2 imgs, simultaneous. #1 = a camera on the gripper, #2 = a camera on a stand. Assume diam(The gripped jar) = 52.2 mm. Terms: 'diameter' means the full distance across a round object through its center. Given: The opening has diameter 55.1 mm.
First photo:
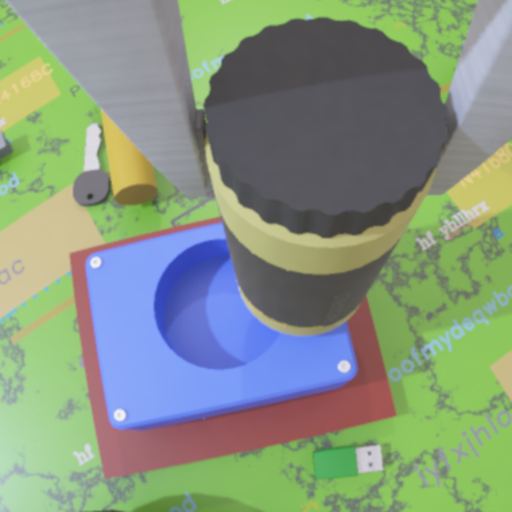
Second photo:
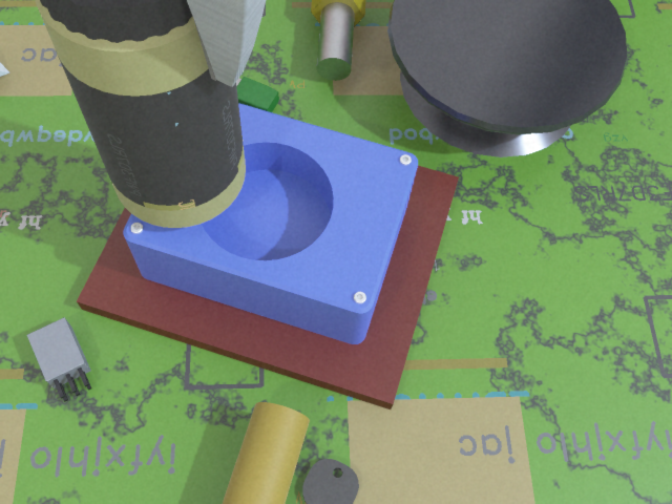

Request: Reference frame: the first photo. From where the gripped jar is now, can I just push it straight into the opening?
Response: No. Shift the gripped jar 34.1 mm to the left and 6.9 mm toward the viewer. Then slide it straight in.
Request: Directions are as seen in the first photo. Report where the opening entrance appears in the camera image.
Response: [219, 302]
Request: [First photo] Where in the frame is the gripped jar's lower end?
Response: [302, 272]
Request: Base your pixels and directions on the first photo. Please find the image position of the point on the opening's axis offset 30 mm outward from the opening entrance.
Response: [211, 281]
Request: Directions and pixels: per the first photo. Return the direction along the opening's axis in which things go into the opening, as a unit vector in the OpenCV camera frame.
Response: [0.01, 0.18, 0.98]
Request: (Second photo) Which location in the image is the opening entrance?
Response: [265, 199]
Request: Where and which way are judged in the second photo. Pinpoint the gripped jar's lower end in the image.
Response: [180, 172]
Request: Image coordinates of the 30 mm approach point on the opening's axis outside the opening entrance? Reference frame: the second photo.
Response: [262, 158]
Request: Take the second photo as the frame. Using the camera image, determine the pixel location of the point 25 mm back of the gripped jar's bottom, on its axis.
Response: [170, 136]
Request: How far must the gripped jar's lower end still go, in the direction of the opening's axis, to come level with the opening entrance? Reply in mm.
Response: 6.3 mm
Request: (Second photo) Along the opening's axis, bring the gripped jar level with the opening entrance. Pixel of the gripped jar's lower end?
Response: [182, 180]
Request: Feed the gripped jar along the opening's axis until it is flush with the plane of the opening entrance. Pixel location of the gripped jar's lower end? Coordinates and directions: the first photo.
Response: [301, 277]
